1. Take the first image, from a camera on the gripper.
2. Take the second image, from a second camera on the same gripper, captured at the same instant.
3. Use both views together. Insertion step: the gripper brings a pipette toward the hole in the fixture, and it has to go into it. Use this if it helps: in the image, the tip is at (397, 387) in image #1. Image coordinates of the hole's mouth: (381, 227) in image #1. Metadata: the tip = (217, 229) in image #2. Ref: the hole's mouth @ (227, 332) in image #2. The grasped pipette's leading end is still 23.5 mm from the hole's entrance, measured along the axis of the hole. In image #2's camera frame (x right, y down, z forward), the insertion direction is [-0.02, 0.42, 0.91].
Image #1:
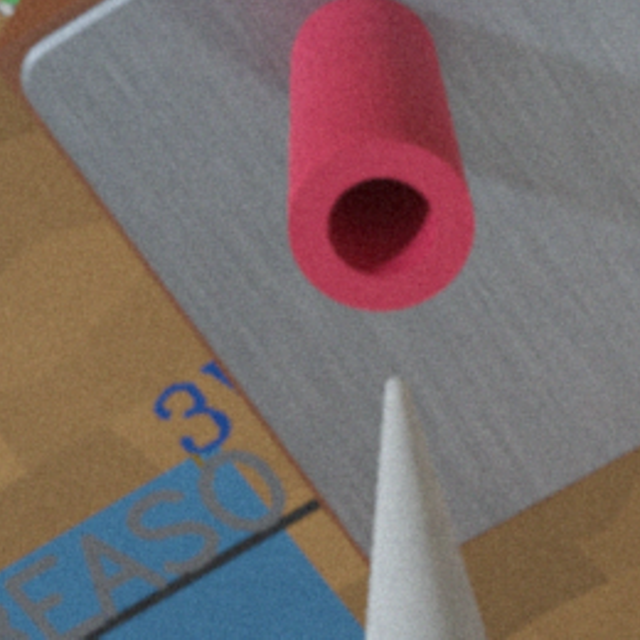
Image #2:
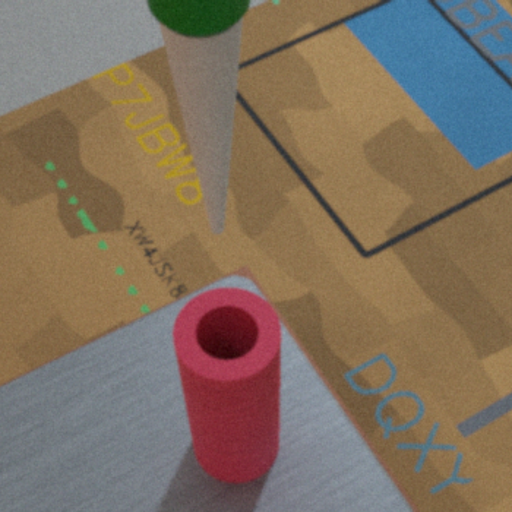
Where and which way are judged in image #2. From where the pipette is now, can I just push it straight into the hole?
Yes. It's lined up and straight, so guide it straight in.
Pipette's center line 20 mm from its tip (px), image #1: (419, 588)
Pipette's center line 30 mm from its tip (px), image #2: (200, 19)
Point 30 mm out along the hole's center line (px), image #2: (215, 192)
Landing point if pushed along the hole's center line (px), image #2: (226, 332)
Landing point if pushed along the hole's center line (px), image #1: (380, 228)

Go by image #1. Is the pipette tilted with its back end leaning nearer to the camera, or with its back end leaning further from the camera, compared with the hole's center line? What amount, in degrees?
0°

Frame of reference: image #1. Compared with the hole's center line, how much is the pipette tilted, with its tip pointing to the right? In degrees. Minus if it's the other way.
0
